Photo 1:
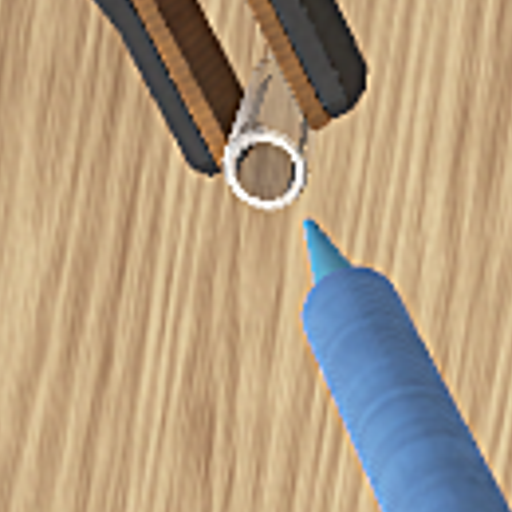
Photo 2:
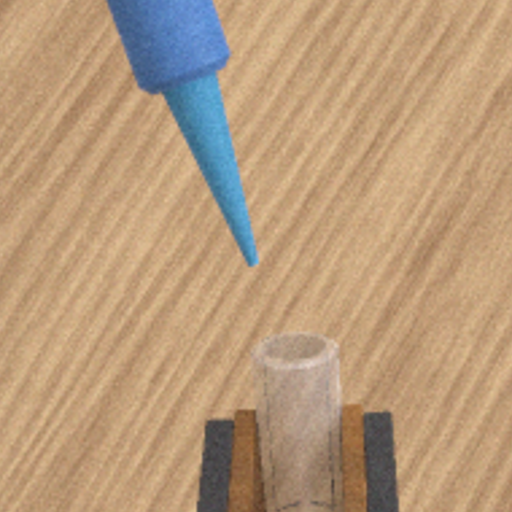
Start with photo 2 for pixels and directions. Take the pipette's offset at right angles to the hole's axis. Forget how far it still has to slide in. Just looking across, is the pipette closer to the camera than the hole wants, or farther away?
farther away
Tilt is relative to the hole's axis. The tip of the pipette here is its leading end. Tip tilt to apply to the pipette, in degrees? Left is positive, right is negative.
+15.2°
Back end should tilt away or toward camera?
toward
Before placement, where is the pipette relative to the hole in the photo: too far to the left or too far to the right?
It's too far to the left.
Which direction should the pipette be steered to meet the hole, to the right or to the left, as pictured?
It should be steered to the right.
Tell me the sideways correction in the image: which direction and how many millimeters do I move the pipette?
Right, 3.6 mm
